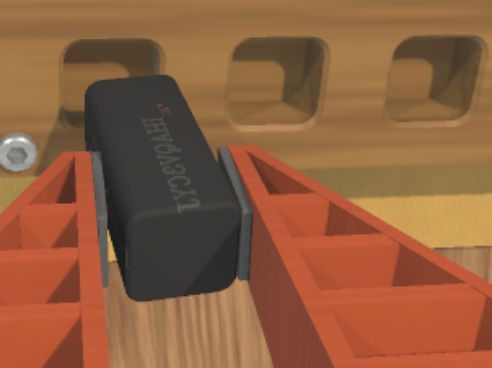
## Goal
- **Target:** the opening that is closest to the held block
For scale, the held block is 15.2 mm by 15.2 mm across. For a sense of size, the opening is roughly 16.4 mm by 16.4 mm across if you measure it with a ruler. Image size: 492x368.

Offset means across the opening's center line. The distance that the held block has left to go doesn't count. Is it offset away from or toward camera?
Away

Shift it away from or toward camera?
Toward

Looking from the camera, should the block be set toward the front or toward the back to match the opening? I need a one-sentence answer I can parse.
It should be set toward the front.

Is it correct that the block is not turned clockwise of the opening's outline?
Yes

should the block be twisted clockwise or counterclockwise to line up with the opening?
clockwise

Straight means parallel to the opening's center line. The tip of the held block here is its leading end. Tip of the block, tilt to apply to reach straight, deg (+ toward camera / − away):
-6°

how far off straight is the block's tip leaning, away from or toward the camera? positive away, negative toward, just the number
-6°

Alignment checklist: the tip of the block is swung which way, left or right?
left

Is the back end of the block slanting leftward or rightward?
It slants rightward.

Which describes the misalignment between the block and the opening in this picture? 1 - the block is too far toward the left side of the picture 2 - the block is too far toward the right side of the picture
2
